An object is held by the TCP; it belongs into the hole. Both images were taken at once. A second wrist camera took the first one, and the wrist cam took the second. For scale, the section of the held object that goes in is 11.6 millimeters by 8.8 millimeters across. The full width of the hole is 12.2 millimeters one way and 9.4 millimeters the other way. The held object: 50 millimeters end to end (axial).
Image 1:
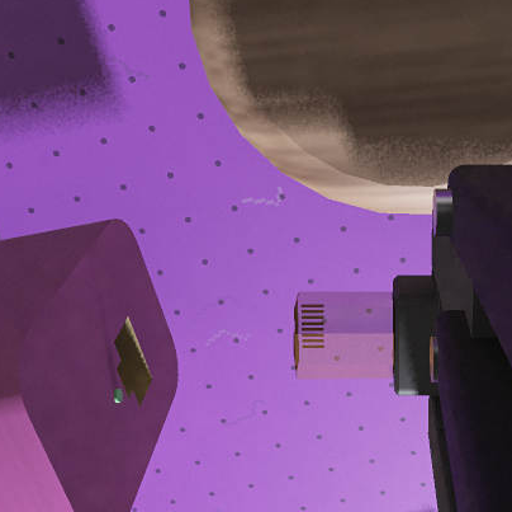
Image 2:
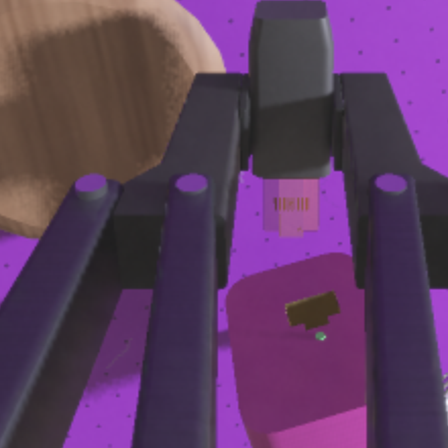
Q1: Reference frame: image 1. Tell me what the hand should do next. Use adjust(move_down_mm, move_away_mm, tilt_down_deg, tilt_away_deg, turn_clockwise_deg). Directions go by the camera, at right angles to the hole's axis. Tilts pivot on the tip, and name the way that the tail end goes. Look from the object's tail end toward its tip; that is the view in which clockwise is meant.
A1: adjust(-0.2, -0.1, -9, -7, -10)

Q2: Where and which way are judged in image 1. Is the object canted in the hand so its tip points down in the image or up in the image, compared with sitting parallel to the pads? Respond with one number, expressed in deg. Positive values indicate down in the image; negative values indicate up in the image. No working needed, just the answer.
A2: 0.0
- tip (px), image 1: (296, 334)
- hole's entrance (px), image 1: (134, 361)
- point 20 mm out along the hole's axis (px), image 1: (257, 340)
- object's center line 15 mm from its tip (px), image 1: (393, 334)
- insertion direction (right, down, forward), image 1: [-0.98, 0.18, 0.08]
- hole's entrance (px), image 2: (312, 308)
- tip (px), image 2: (291, 221)
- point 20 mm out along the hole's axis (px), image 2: (295, 243)
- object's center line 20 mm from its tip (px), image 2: (291, 143)
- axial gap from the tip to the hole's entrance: 26.2 mm
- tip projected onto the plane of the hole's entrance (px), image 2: (313, 308)
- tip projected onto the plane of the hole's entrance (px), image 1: (134, 362)
